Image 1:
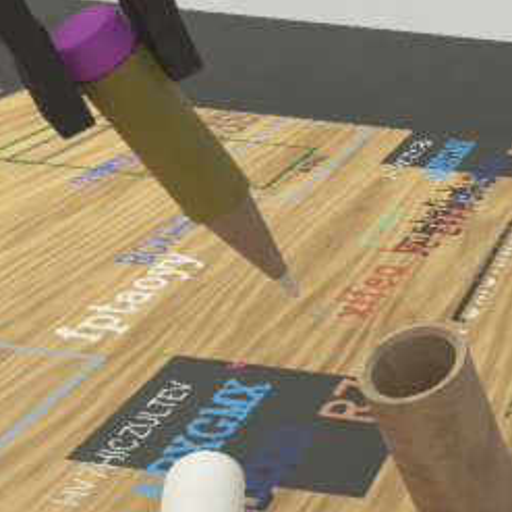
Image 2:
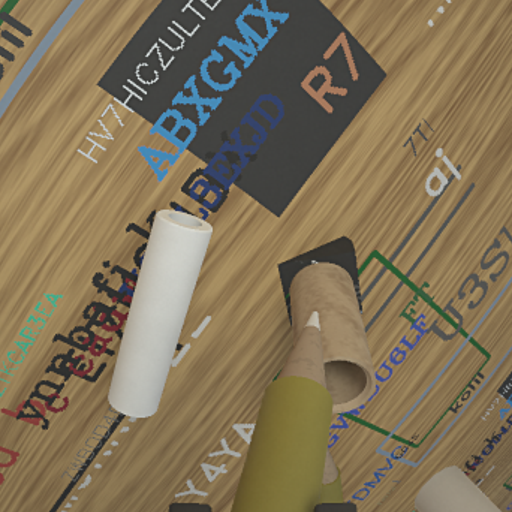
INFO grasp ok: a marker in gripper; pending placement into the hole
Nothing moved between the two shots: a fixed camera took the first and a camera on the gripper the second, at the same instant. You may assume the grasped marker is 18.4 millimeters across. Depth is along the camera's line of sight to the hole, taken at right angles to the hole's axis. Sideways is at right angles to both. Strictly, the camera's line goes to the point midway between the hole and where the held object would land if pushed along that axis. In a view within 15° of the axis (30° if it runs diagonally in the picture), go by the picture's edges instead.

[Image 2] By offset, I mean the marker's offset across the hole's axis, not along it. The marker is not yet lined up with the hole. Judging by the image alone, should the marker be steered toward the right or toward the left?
Toward the right
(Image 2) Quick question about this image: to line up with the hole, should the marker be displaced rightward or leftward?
It should be displaced rightward.
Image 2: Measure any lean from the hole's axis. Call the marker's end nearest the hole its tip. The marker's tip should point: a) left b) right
a
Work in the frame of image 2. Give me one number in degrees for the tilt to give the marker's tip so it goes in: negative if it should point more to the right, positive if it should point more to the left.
+10°
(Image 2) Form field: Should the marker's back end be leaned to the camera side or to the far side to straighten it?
The back end should be leaned 3° to the far side.
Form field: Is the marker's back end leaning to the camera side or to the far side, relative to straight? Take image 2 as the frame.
The back end leans 3° to the camera side.
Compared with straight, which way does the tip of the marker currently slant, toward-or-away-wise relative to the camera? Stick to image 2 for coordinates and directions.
Away from the camera
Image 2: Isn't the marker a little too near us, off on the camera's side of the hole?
Yes
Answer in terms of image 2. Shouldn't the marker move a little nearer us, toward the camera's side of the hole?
No
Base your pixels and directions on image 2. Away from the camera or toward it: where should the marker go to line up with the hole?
Away from it
